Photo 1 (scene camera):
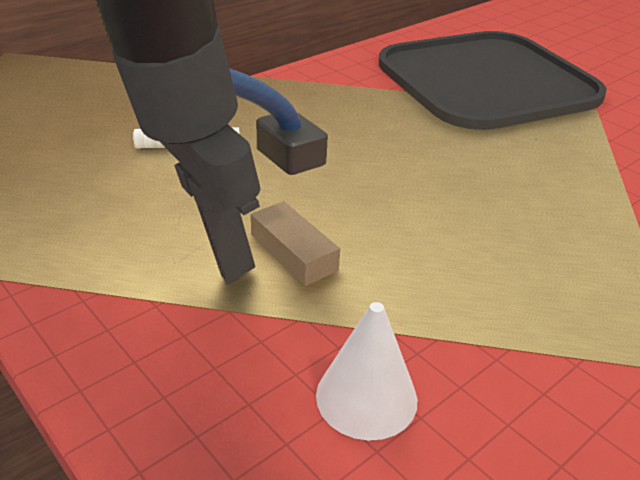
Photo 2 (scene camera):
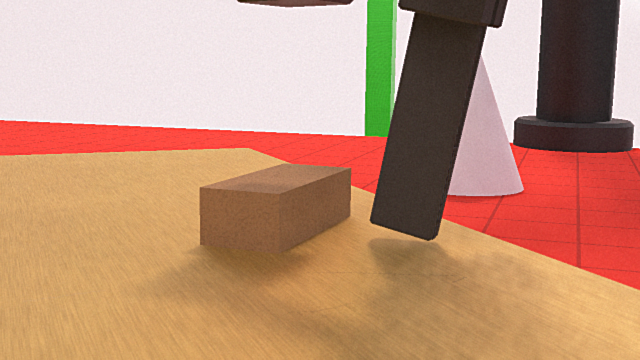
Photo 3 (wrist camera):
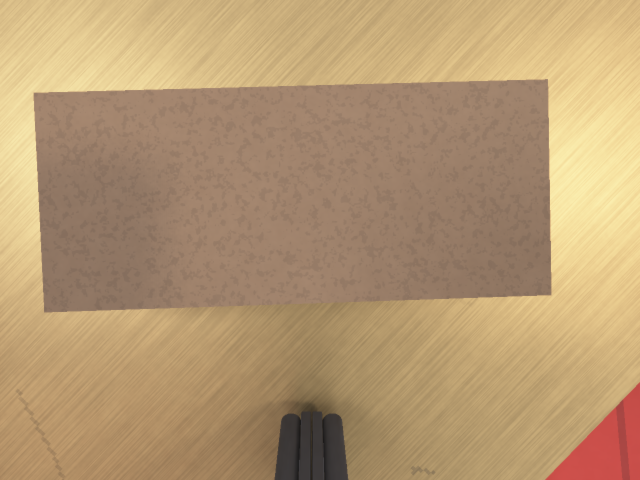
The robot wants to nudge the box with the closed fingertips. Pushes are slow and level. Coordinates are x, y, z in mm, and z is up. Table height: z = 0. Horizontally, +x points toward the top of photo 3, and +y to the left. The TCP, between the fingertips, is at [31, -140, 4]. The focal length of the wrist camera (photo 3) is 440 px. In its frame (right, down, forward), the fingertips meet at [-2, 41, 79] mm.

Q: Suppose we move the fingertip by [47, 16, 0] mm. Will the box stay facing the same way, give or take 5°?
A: No.

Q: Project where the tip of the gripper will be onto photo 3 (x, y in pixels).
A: [220, 210]

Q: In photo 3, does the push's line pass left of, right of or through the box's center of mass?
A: Left of it
